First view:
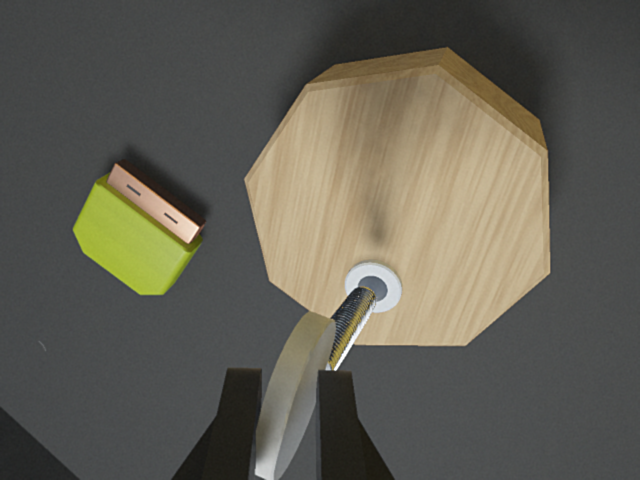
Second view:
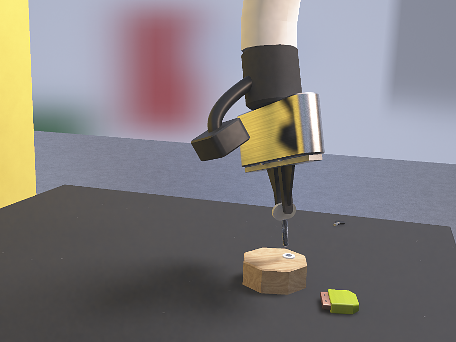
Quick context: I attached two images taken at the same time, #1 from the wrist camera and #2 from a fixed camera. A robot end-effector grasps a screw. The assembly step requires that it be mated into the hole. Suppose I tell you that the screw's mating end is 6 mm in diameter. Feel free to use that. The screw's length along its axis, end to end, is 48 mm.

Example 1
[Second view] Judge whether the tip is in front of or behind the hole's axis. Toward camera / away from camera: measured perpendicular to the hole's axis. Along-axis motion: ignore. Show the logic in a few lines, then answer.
The second view: tip at (285, 245), hole at (288, 255)
The first view: tip at (363, 298), hole at (372, 288)
Let g be the gap along the axis, d the offset away from the second view's camera, and s the offset to the right in the second view
s ≈ -3.6 mm
In the second view it looks 10.0 mm out along the axis: 0.94 g + 0.34 d = 10.0
In the first view it looks -1.1 mm across the axis (right is positive): 0.92 d - 0.39 s = -1.1
Solving: g = 11.6 mm, d = -2.7 mm
Final answer: in front
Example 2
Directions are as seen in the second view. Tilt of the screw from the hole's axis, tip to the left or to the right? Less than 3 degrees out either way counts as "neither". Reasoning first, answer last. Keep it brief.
Tip at (285, 245)
30 mm back along its center line: (284, 218)
If it were straight, that would be at (287, 217)
The difference has a component of 2.8 px to the left
At about 0.99 px/mm, that's 2.8 / 0.99 = 2.8 mm
Its tail end leans asin(2.8 / 30) = 5° that way, so its tip points to the right
Final answer: right
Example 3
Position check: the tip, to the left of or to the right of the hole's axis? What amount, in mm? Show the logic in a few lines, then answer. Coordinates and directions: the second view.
Tip at (285, 245), hole at (288, 255)
Gap along the axis ≈ 11.7 mm
Pushed straight in, it lands at (285, 255)
Its miss has a component of 3.5 px to the left
Scale that way ≈ 0.97 px/mm
Offset = 3.5 / 0.97 = 3.6 mm
Final answer: 3.6 mm left
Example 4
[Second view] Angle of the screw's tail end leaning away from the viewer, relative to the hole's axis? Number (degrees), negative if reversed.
-9
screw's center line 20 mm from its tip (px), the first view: (333, 340)
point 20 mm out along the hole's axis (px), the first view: (353, 340)
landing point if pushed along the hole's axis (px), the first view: (373, 271)
